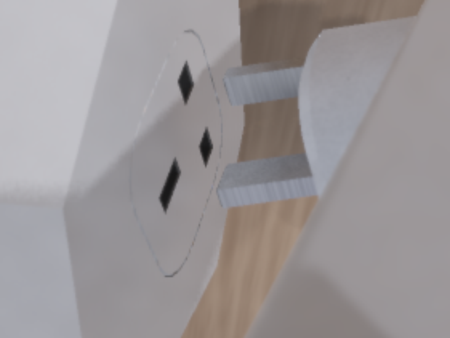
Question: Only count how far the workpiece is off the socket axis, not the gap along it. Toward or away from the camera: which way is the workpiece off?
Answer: Toward the camera
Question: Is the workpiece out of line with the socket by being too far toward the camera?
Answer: Yes
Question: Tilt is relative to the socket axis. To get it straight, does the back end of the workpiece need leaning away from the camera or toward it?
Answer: Away from the camera
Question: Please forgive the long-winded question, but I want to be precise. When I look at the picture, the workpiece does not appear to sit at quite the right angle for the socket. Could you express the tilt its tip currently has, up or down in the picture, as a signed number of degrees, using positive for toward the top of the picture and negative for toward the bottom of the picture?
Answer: -13°
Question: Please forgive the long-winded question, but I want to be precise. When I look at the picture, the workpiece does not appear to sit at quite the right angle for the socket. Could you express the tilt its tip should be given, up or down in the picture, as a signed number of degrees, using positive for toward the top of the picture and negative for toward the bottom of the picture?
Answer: +13°
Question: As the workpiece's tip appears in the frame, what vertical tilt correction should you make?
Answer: Tip tilted up
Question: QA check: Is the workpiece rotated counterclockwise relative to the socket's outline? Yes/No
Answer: No
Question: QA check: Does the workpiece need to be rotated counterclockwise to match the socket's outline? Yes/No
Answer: Yes
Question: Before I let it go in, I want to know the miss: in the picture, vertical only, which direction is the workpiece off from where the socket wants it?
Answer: Down
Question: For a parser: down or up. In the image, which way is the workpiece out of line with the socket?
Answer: down
